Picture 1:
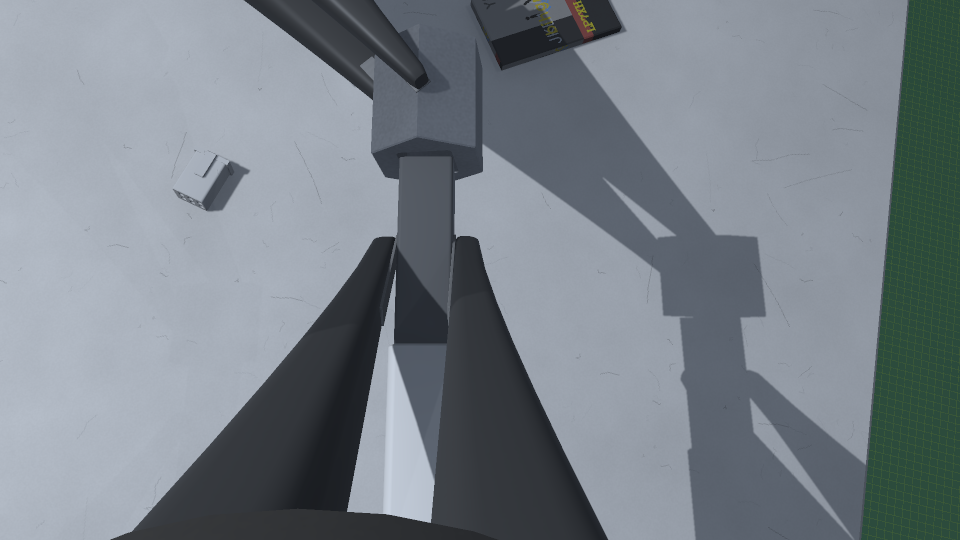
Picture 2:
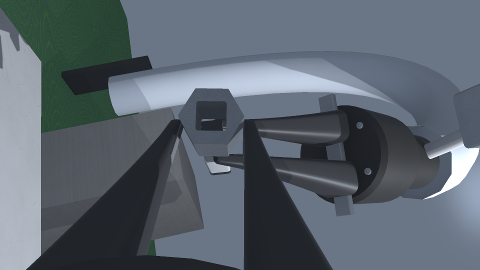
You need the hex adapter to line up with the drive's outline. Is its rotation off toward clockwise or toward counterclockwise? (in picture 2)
It's off toward clockwise.

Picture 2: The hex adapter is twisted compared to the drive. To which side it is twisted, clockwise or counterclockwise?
Clockwise

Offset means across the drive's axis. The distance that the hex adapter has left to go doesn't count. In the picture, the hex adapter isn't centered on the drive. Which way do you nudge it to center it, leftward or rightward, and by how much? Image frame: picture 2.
Leftward, 1.9 mm

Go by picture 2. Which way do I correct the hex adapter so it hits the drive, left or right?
left
